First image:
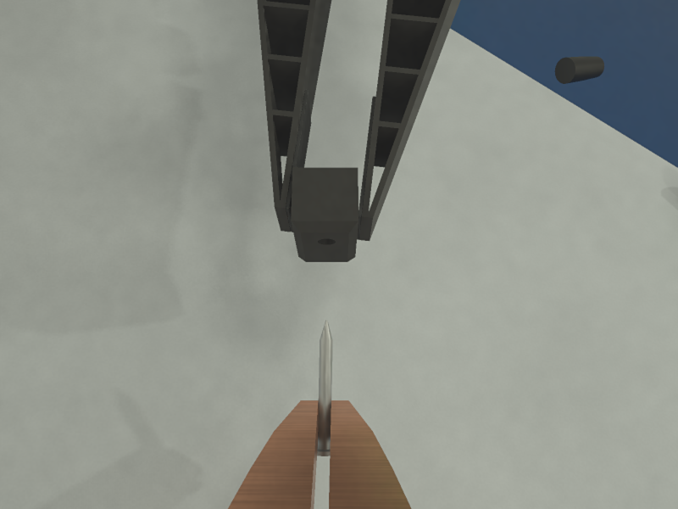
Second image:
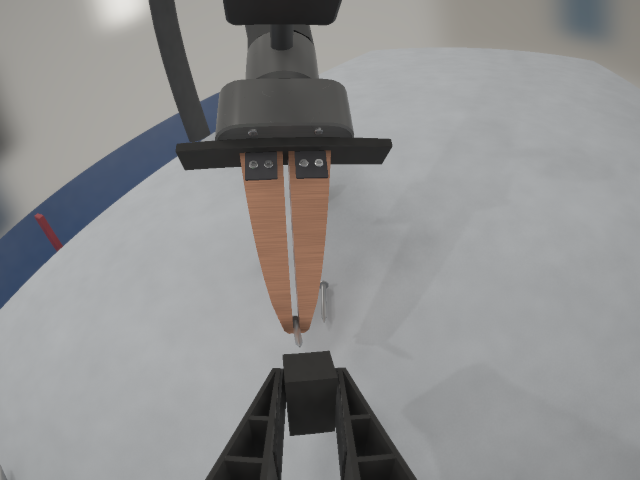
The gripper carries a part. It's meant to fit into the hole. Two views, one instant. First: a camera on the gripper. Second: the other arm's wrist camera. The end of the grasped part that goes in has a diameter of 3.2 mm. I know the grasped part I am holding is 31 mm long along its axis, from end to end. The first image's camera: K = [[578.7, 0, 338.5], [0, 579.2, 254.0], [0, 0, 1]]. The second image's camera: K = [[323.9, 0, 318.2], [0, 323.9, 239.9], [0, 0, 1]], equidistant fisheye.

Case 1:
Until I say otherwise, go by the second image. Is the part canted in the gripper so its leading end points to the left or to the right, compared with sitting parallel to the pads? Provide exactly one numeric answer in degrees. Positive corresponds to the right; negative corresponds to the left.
-1

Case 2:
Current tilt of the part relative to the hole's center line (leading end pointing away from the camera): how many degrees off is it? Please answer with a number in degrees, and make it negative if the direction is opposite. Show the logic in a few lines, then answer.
Leading end at (299, 347)
30 mm back along its center line: (295, 322)
If it were straight, that would be at (293, 310)
The difference has a component of 11.8 px further from the camera
At about 1.73 px/mm, that's 11.8 / 1.73 = 6.8 mm
Its back end leans asin(6.8 / 30) = 13° that way, so its leading end points nearer to the camera
Answer: -13

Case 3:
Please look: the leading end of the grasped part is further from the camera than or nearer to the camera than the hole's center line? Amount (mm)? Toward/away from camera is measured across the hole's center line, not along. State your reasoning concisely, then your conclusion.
The second image: leading end at (299, 347), hole at (304, 367)
The first image: leading end at (326, 320), hole at (326, 241)
Let g be the gap along the axis, d the offset away from the second image's camera, and s the offset to the right in the second image
s ≈ -0.6 mm
In the second image it looks 8.5 mm out along the axis: 0.65 g - 0.76 d = 8.5
In the first image it looks 19.0 mm out along the axis: 0.94 g + 0.34 d - 0.03 s = 19.0
Solving: g = 18.5 mm, d = 4.6 mm
Answer: 4.6 mm further
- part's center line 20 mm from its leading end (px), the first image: (324, 404)
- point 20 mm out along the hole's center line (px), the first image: (325, 322)
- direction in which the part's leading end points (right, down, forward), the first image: [0.02, -1.00, 0.09]
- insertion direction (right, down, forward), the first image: [0.00, -0.95, 0.32]
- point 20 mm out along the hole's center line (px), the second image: (299, 335)
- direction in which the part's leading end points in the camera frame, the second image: [0.13, 0.08, -0.99]
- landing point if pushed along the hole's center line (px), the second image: (305, 377)
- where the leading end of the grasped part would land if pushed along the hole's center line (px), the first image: (327, 248)
